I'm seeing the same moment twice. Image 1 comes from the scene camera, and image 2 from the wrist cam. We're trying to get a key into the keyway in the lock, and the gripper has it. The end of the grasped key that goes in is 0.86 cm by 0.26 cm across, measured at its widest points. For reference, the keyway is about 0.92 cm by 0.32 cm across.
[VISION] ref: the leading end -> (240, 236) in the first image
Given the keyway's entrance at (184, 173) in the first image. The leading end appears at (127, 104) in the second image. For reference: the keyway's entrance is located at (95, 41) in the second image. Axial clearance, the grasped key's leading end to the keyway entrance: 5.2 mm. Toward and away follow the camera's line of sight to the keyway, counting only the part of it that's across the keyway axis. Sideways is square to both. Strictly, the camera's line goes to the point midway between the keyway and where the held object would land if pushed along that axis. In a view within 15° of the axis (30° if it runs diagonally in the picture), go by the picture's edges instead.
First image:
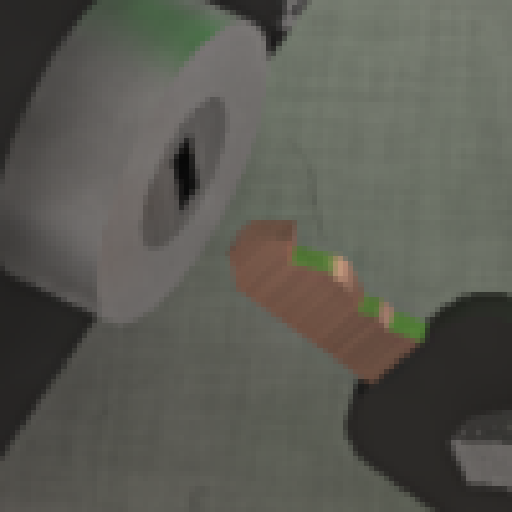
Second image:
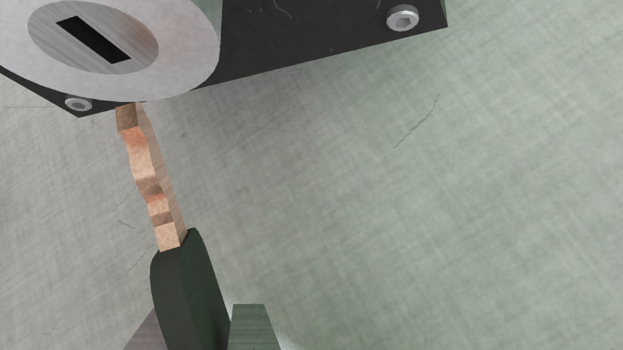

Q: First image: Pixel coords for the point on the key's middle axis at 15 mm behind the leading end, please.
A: (370, 329)

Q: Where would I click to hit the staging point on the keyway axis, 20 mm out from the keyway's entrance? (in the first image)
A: (382, 264)

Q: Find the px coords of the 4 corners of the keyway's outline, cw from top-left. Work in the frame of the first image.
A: (189, 132), (198, 186), (180, 213), (170, 160)

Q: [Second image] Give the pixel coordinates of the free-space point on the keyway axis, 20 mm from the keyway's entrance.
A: (70, 200)

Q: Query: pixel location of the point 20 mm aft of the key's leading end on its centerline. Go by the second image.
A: (177, 252)

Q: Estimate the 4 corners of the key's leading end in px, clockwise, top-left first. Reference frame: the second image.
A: (114, 107), (135, 101), (139, 102), (119, 107)

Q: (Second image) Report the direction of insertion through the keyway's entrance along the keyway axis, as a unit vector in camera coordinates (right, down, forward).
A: [-0.01, -0.93, 0.37]

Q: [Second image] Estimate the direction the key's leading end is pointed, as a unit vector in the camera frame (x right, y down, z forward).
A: [-0.28, -0.95, -0.15]

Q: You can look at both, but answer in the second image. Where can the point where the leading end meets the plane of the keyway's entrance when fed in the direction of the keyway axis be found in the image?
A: (131, 69)

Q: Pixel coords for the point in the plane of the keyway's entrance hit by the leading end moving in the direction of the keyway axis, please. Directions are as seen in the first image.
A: (190, 213)

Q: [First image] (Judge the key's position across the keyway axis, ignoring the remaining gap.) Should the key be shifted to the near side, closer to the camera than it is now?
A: Yes

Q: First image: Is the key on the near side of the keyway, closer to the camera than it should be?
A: No

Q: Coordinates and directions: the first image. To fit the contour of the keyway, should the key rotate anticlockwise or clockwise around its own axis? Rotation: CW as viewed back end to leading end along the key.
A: Anticlockwise

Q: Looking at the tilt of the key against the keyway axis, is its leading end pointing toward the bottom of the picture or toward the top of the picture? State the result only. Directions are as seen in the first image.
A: Up

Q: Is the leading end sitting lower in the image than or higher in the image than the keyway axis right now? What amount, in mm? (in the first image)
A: 3 mm lower

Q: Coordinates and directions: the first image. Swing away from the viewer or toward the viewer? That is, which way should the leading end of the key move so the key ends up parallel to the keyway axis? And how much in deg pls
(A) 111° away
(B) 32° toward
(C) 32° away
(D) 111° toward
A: C

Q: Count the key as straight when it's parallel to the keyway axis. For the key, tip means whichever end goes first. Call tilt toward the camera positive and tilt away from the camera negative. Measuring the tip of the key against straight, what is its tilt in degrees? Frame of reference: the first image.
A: +32°
